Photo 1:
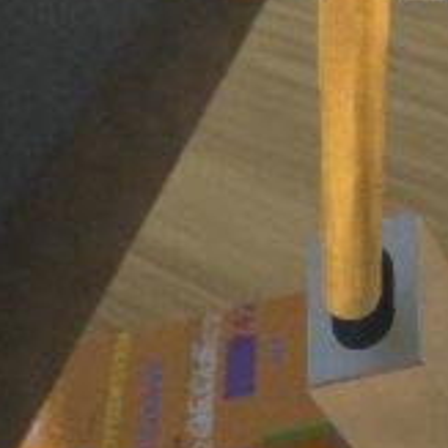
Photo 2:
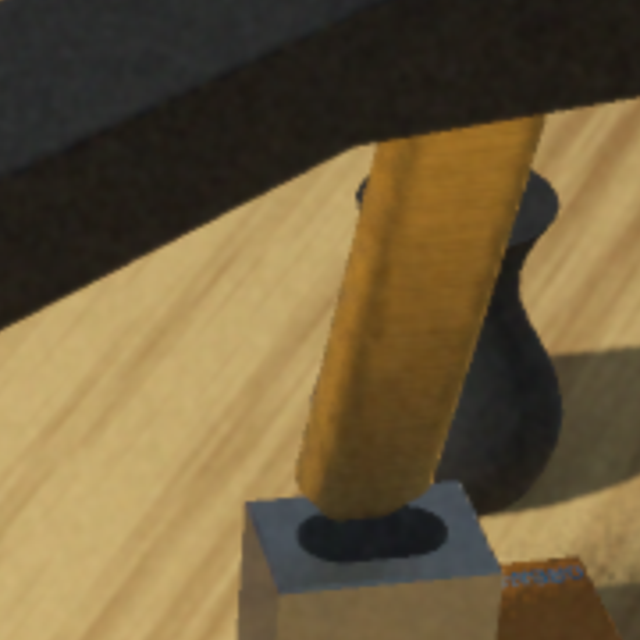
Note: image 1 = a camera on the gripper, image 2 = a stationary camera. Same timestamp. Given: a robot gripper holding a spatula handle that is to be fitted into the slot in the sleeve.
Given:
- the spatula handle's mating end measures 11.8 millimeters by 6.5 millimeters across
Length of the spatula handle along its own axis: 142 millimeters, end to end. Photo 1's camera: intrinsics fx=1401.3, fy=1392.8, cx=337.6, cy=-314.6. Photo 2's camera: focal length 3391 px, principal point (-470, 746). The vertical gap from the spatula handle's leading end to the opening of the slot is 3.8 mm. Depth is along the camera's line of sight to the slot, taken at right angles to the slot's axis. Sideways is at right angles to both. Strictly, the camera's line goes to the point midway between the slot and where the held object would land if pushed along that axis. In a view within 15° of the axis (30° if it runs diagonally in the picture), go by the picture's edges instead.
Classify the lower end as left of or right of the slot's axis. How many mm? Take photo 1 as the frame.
0.8 mm left
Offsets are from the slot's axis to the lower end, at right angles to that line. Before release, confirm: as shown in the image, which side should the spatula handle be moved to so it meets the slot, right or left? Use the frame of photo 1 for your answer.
Right
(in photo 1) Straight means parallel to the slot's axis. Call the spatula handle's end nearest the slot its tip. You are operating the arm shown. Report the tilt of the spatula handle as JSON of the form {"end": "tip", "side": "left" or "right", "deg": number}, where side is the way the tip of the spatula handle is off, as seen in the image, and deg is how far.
{"end": "tip", "side": "left", "deg": 18.7}
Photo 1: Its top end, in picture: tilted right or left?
right
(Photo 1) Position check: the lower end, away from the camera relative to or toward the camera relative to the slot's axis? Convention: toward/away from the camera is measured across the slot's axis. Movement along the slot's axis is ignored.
toward
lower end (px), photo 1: (350, 290)
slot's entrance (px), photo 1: (362, 295)
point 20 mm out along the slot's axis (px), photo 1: (296, 198)
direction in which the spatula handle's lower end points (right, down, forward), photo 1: [0.00, 0.82, 0.57]
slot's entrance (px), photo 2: (372, 533)
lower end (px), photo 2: (357, 499)
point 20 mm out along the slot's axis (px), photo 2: (389, 338)
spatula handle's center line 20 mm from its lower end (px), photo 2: (395, 364)
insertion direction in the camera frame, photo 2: [0.08, 0.77, 0.63]
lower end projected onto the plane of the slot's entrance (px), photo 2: (353, 535)
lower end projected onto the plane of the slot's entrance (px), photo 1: (362, 308)
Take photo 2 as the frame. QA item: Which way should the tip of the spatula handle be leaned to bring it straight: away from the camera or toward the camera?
The tip should be leaned 20.8° toward the camera.
